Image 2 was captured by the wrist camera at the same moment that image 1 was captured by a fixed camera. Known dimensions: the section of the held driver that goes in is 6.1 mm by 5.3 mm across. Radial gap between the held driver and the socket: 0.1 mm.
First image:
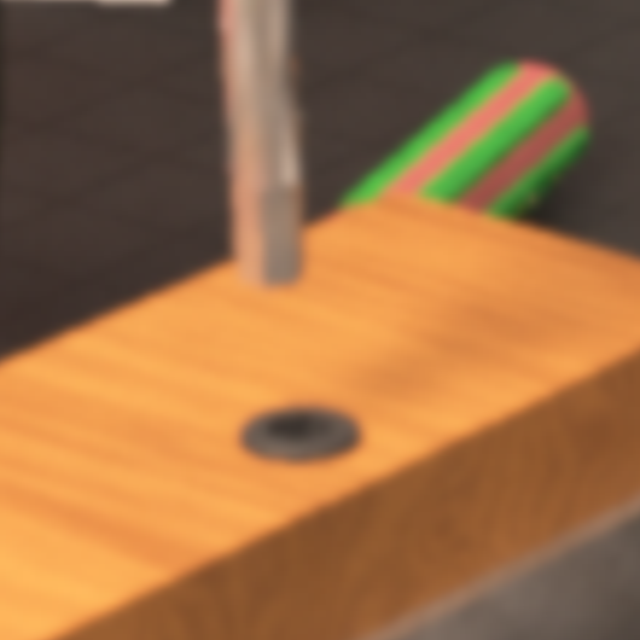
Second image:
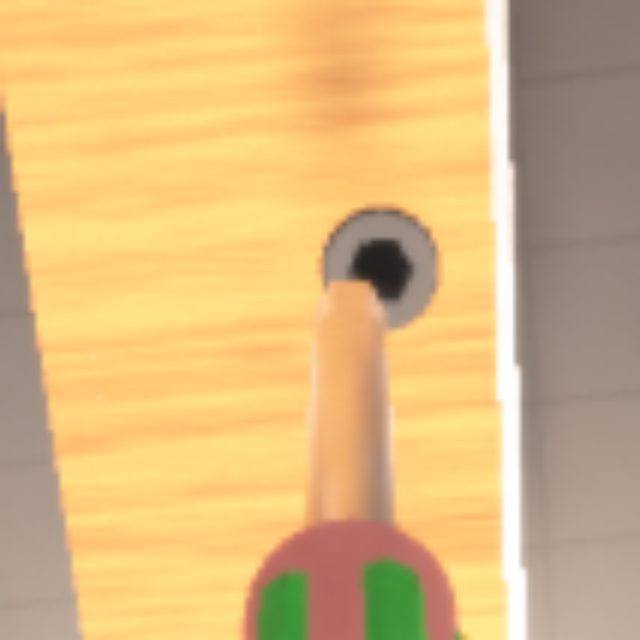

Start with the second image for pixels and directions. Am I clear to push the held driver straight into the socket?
Not yet. Swing the held driver's back end 2° toward the top of the picture, pivoting on its tip. Turn it 4° counterclockwise, as seen from its back end. Move the held driver 2.8 mm right. Then guide it straight in.
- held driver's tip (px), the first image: [272, 278]
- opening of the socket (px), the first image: [300, 426]
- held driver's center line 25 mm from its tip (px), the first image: [257, 16]
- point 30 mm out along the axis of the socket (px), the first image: [293, 112]
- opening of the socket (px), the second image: [380, 272]
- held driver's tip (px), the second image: [349, 310]
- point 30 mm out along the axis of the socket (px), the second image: [385, 358]
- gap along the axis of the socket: 13.5 mm
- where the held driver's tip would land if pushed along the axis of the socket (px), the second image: [349, 274]
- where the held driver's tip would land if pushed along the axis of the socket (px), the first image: [276, 419]
